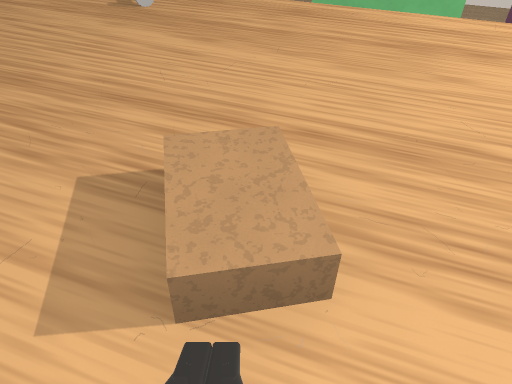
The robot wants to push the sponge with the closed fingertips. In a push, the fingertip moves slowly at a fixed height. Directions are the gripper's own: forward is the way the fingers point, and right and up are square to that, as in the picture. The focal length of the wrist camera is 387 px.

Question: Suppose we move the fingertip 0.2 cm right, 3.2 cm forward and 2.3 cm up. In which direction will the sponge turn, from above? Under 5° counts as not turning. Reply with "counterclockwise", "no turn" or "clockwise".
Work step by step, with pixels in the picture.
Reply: The push goes from (212, 370) to (226, 264).
In the picture, it goes mostly up.
The center of mass is at (236, 206). Projected to the push's height, it's at (236, 200).
The push's line passes through the center of mass.
Pushing up, through the center of mass, slides it with almost no turn.
Answer: no turn

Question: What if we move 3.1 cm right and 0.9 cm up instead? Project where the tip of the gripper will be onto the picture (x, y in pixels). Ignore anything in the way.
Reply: (318, 338)

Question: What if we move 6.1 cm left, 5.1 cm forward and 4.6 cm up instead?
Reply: (74, 196)
